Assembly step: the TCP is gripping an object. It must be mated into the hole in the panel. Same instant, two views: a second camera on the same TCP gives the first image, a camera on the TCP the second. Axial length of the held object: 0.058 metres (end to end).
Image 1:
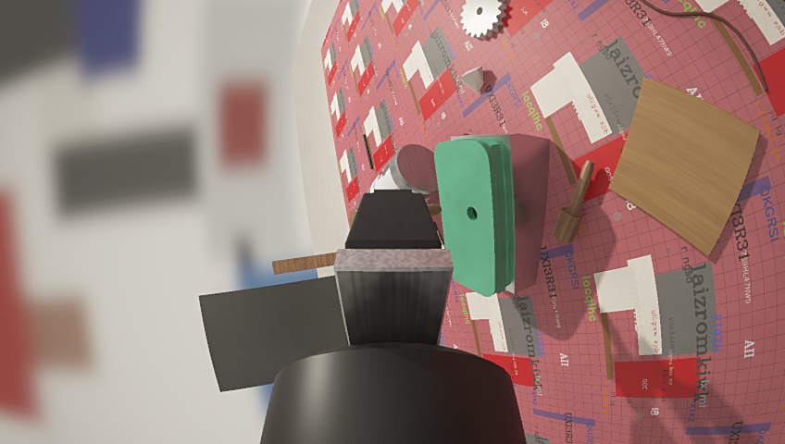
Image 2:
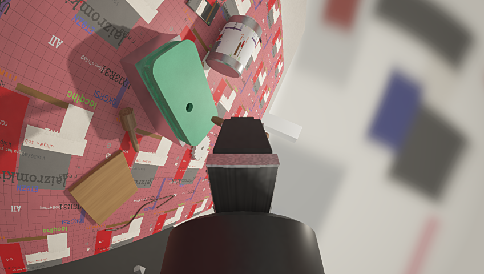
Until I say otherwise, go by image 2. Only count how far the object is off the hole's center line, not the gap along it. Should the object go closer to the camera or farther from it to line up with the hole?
Closer
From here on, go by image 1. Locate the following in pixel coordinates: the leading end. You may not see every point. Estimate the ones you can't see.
[439, 209]
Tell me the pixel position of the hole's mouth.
[472, 213]
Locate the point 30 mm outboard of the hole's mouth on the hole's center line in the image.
[437, 226]
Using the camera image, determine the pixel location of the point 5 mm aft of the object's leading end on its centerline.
[432, 210]
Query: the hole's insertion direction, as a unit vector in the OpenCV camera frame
[0.87, -0.28, 0.41]
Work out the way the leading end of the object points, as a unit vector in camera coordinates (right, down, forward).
[0.85, -0.17, 0.50]
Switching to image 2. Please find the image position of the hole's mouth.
[189, 107]
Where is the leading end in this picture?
[212, 118]
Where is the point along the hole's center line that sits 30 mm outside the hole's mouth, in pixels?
[211, 113]
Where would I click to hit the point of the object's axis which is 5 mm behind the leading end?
[216, 120]
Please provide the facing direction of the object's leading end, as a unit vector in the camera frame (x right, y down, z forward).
[-0.85, -0.40, 0.34]
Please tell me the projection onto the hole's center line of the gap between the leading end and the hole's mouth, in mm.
26 mm
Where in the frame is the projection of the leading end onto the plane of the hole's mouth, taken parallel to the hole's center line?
[193, 113]
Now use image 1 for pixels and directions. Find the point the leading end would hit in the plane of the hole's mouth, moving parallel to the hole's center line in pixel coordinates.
[468, 199]
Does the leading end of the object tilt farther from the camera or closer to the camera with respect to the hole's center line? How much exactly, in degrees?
Farther, 6 degrees
